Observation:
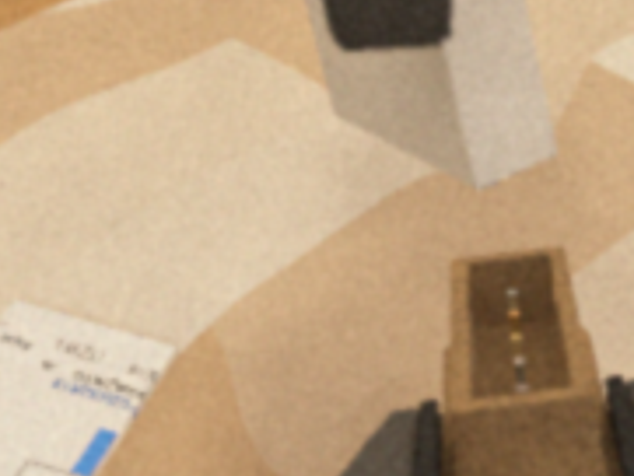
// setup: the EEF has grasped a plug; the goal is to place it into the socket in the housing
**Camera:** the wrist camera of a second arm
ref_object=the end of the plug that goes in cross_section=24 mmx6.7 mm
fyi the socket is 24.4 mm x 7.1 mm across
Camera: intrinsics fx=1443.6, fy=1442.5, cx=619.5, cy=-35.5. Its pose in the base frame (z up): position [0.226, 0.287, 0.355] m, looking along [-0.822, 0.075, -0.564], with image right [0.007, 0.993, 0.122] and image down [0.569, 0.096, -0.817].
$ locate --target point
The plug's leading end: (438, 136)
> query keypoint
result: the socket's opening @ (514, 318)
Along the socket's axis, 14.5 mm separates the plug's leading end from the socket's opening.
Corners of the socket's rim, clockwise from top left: (466, 263), (549, 252), (573, 386), (470, 400)
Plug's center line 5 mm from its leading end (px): (424, 76)
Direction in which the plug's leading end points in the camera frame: [0.18, 0.94, 0.27]
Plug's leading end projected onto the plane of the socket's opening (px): (458, 312)

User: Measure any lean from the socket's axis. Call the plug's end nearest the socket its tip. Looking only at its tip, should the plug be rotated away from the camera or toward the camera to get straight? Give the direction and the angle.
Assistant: Toward the camera, 4°

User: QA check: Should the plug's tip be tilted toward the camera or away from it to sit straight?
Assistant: The tip should be tilted 4° toward the camera.

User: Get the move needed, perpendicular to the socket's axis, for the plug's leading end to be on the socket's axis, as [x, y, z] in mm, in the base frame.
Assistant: [1.5, 4.4, 1.6]

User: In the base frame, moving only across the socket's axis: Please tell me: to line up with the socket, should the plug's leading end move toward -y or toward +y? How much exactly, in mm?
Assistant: 4.4 mm +y

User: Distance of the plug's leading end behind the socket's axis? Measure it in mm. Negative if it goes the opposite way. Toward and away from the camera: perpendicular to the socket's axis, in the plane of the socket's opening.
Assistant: 2.4

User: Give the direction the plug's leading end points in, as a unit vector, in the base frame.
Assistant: [0.31, 0.29, -0.90]

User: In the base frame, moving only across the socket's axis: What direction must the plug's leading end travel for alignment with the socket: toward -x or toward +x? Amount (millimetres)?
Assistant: 1.5 mm +x

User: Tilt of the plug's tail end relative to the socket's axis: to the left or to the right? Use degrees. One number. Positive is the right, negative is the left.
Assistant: -6

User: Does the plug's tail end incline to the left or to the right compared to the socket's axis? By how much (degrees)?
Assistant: 6° left

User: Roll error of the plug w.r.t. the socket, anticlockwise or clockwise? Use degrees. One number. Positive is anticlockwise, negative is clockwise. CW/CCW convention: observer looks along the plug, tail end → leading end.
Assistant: 28
